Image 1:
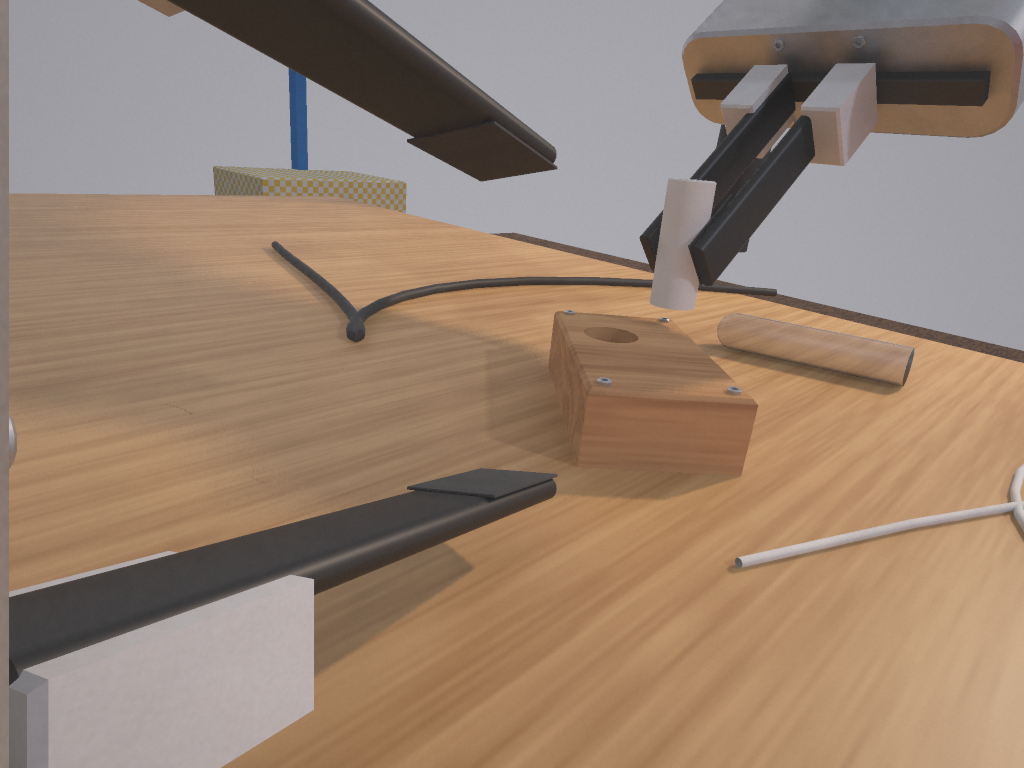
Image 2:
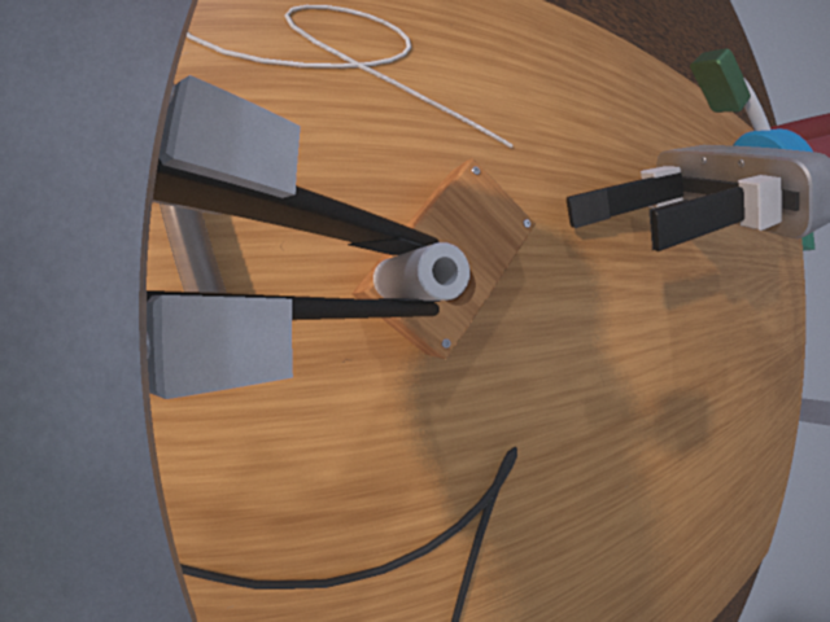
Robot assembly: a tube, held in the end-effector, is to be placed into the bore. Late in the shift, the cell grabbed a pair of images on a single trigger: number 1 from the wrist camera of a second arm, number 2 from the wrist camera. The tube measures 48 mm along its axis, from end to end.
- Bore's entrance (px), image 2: (457, 284)
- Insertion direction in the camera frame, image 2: [-0.38, 0.00, 0.93]
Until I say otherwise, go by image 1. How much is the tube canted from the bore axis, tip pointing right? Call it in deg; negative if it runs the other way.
1
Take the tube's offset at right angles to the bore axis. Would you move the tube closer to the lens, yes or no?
Yes
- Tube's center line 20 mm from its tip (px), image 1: (680, 254)
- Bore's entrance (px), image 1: (611, 334)
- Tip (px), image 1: (672, 305)
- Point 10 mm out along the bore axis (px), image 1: (615, 308)
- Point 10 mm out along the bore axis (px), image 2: (468, 283)
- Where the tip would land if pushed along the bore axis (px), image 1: (668, 324)
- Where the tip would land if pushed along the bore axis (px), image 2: (387, 280)
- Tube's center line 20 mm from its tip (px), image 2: (411, 276)
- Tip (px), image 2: (393, 279)
